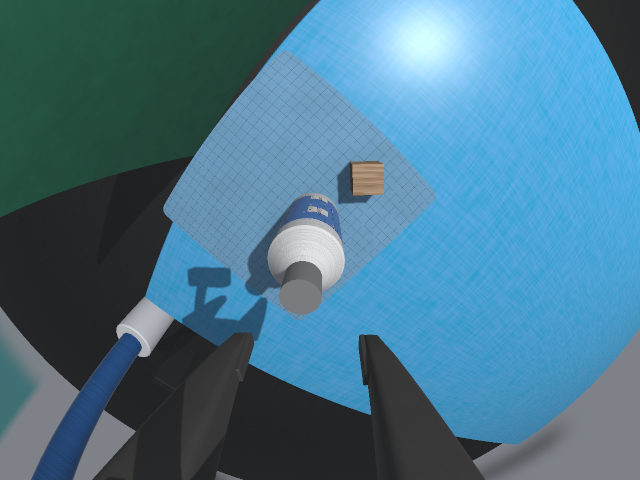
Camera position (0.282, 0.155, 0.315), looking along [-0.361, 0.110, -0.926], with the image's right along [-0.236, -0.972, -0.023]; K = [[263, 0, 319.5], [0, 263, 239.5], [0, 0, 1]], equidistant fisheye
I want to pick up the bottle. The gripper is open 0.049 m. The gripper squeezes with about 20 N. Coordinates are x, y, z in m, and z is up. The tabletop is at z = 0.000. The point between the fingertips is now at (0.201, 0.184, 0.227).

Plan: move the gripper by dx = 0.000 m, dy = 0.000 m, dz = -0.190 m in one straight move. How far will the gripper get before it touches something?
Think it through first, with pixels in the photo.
Path of the gripper's tip: (305, 340) to (317, 216)
Height above the table: 0.227 m to 0.036 m
After 0.088 m, a finger hits the bottle at (281, 261).
Answer: About 0.088 m
